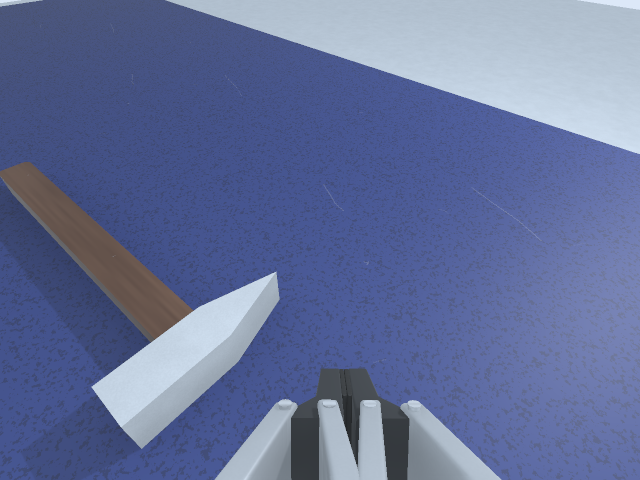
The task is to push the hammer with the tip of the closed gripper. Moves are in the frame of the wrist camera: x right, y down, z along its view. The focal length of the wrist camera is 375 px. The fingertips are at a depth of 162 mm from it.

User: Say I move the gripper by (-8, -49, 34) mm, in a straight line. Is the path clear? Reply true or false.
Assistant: true

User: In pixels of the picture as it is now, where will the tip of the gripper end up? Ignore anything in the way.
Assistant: (323, 273)

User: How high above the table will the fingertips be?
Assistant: 22 mm

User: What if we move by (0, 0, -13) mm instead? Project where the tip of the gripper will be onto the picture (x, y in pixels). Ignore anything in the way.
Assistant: (345, 406)
